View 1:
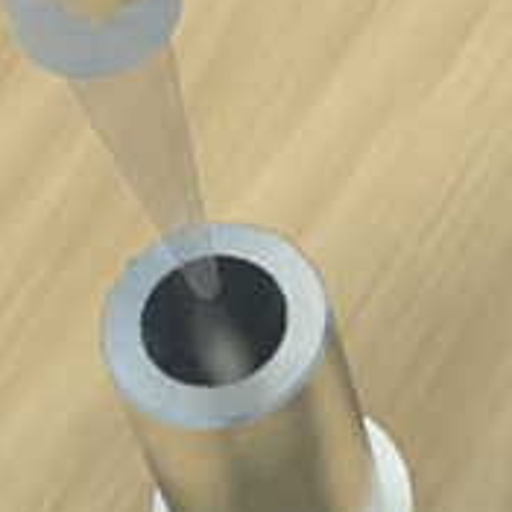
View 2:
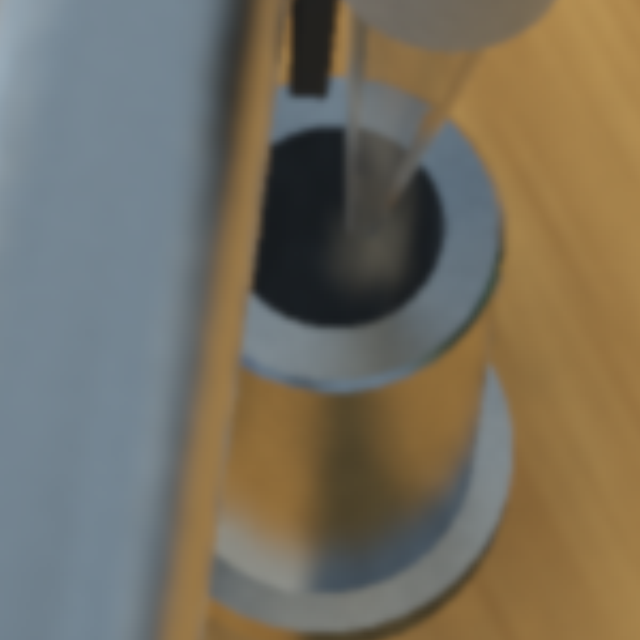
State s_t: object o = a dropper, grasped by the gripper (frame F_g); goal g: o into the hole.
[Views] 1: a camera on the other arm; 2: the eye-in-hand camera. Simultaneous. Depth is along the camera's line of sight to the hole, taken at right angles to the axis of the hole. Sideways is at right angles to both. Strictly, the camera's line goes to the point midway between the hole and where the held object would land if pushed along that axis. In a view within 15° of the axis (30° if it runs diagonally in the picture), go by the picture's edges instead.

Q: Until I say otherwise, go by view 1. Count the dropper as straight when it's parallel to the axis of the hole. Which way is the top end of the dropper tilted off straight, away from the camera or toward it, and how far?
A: Away from the camera, 4.6 degrees

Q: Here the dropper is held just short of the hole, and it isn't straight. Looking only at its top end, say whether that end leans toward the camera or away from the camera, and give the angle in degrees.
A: Away from the camera, 4.6°

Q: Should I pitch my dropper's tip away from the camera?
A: Yes.

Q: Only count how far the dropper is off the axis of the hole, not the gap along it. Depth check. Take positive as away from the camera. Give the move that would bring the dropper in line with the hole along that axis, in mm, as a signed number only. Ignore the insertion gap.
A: -1.3

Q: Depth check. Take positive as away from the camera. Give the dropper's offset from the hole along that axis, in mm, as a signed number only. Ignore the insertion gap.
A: +1.3

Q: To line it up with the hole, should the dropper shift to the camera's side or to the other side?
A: the camera's side
